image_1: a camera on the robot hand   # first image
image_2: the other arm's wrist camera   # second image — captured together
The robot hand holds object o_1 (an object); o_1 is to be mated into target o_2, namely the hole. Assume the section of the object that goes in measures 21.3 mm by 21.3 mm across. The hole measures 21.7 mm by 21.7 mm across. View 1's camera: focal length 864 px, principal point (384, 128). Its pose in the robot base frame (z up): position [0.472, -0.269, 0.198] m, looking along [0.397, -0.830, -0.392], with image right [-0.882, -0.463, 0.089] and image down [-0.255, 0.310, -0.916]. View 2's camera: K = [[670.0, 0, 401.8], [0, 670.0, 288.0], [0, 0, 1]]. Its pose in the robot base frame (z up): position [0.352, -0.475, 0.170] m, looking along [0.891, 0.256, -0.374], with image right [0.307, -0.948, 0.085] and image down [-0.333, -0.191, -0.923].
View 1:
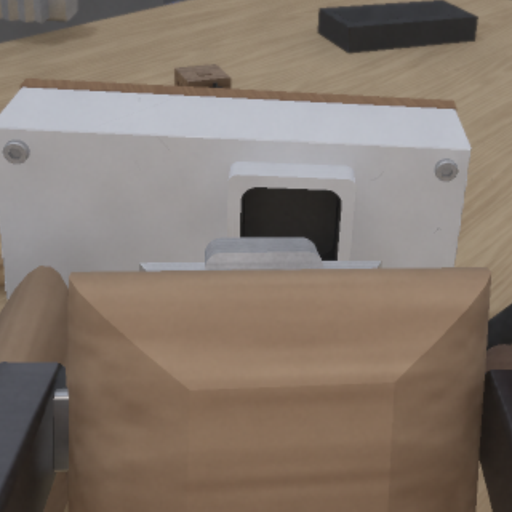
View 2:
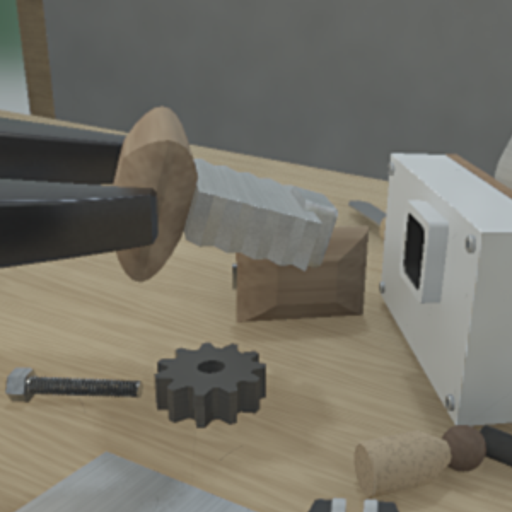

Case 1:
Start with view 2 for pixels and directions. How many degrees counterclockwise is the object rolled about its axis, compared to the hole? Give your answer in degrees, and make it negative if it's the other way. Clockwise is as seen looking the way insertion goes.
0
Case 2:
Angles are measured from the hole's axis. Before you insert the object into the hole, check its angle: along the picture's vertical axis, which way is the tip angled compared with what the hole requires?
Down
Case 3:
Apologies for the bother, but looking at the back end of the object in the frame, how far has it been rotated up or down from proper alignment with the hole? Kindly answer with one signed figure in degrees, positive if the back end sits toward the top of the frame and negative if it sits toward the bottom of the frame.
+14°
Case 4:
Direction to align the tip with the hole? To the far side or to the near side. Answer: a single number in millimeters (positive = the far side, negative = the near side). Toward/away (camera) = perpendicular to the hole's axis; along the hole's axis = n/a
-4
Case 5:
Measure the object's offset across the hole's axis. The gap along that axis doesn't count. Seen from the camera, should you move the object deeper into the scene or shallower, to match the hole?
Shallower
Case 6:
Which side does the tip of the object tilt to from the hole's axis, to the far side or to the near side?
Far side
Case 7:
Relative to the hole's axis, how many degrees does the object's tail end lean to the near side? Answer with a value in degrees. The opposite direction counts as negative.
11
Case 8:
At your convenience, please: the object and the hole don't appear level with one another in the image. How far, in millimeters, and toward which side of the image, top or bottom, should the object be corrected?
Toward the bottom, 7 mm
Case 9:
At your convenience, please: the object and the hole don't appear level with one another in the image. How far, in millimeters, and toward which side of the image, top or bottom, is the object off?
Toward the top, 7 mm
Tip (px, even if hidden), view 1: (259, 289)
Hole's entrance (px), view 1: (289, 232)
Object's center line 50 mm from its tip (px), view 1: (281, 402)
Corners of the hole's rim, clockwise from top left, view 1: (243, 188), (340, 192), (333, 273), (241, 271)
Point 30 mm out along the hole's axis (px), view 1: (287, 309)
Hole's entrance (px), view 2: (413, 250)
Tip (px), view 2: (322, 230)
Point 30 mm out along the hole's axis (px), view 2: (327, 251)
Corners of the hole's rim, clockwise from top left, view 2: (408, 211), (425, 230), (419, 291), (402, 268)
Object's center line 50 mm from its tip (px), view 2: (170, 191)
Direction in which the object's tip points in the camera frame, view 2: [0.87, 0.20, 0.44]
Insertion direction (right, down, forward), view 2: [0.96, -0.02, 0.27]
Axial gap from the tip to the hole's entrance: 31 mm
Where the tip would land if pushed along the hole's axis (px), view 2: (410, 231)
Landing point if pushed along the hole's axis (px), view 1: (265, 211)
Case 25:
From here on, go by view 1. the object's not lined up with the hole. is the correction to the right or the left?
to the right
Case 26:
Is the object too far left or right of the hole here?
left
